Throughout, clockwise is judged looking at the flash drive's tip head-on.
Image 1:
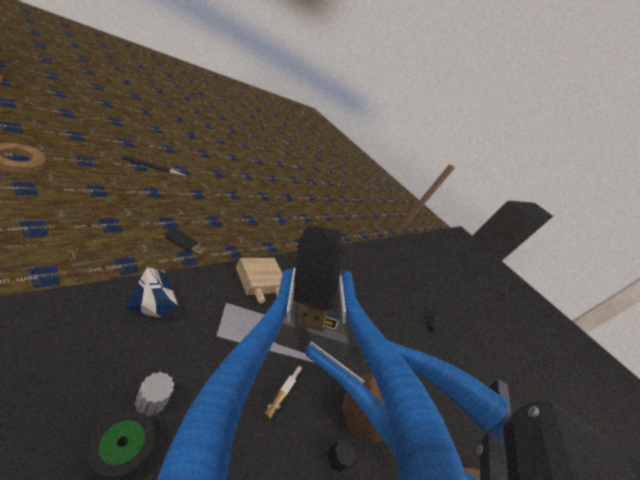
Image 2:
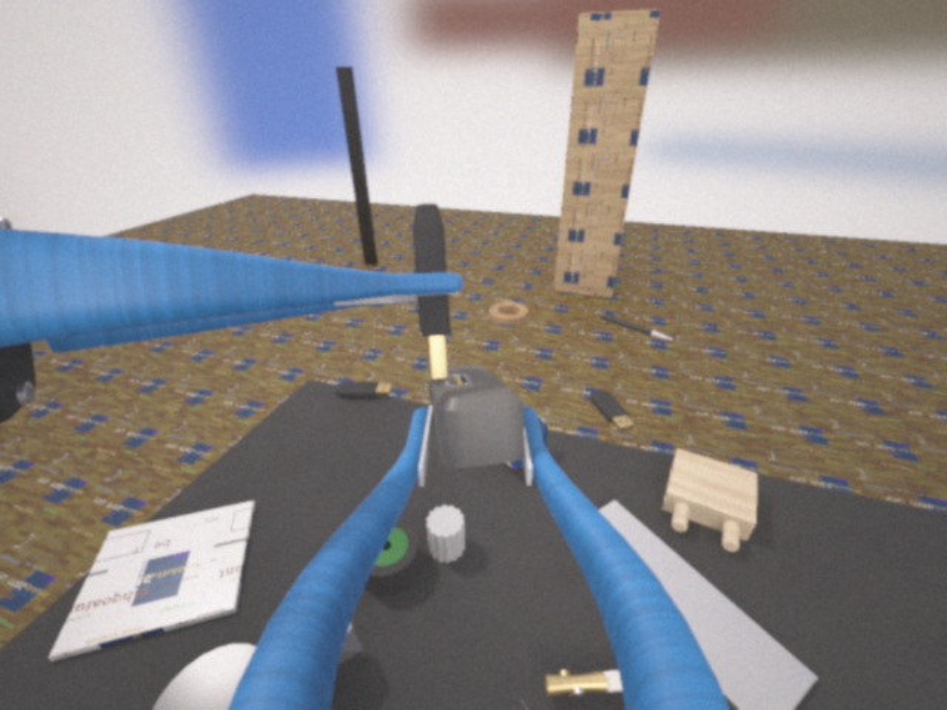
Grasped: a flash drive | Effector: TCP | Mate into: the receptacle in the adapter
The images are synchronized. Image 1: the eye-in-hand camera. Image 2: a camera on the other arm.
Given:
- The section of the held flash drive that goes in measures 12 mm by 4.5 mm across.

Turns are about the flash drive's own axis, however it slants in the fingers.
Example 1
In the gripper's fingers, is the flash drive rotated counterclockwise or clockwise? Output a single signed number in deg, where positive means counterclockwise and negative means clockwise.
16
